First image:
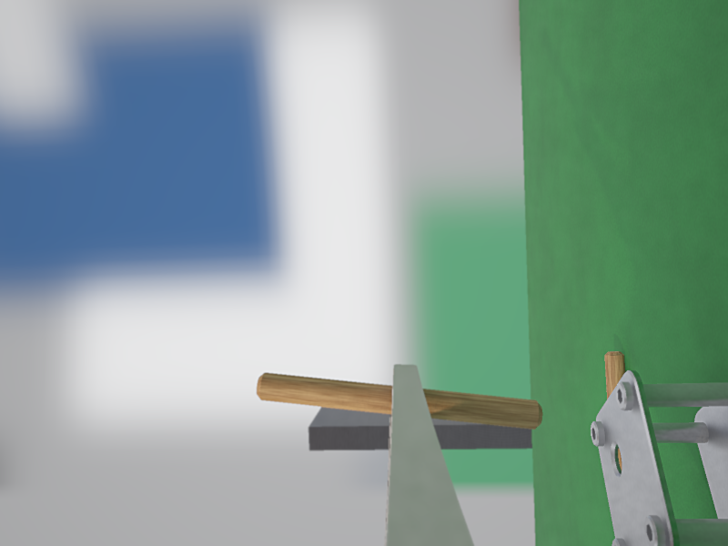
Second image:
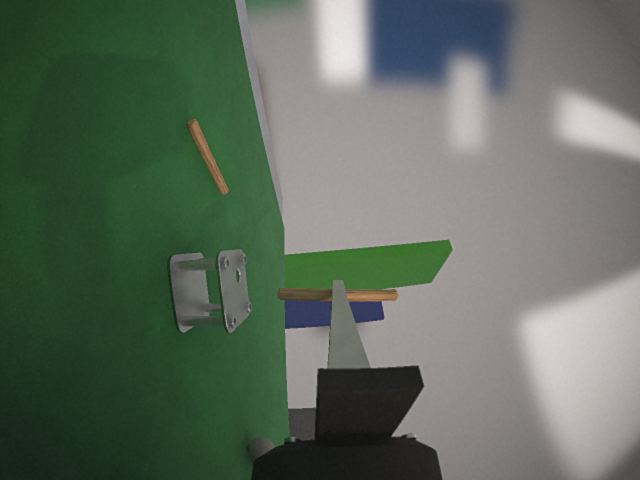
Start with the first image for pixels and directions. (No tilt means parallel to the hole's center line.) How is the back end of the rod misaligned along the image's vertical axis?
Tilted up
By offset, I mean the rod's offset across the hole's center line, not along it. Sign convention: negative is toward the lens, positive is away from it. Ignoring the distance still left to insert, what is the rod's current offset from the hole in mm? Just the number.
-8.9
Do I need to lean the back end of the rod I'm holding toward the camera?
No.
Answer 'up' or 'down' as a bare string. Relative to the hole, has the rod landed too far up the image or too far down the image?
up
